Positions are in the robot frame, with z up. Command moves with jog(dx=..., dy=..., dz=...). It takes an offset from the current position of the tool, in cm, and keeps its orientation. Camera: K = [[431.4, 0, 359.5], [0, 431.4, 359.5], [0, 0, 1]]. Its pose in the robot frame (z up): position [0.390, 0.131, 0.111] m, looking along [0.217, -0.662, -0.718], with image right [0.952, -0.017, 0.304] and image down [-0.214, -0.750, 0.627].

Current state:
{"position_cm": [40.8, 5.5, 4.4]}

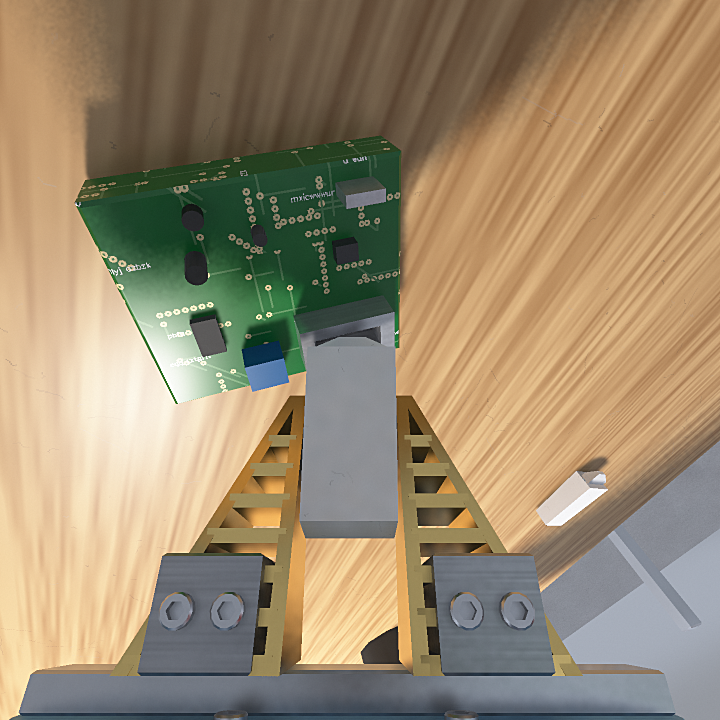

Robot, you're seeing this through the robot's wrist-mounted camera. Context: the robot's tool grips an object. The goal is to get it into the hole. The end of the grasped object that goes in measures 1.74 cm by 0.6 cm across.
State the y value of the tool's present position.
5.5 cm
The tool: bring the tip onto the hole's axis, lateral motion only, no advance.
jog(dx=0.0, dy=-0.3, dz=0.0)
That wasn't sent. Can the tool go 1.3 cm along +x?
jog(dx=1.3, dy=0.0, dz=0.0)
